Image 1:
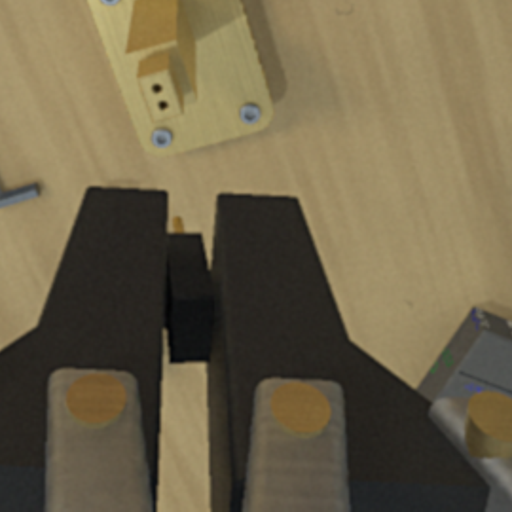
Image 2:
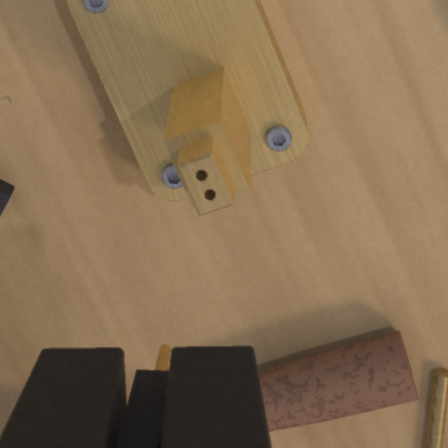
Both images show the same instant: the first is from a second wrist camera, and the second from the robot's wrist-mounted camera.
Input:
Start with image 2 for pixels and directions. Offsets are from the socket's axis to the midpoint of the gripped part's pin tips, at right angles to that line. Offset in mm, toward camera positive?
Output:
-4 mm

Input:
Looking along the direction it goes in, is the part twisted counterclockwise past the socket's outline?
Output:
No.

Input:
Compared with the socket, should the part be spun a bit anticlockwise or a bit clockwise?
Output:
anticlockwise

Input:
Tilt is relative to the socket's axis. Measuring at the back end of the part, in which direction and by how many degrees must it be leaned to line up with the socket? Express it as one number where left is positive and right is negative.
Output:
-4.3°

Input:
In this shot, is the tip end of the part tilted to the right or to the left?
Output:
It's tilted to the right.

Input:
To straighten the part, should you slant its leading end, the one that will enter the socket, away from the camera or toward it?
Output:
away

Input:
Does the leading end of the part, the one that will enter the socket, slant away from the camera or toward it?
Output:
toward

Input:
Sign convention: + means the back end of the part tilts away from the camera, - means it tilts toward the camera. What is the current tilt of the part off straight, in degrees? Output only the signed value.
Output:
+7.7

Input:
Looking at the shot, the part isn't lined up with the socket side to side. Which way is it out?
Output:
Left

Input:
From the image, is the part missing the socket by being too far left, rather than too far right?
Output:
Yes

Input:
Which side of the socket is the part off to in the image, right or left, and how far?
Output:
Left, 3 mm
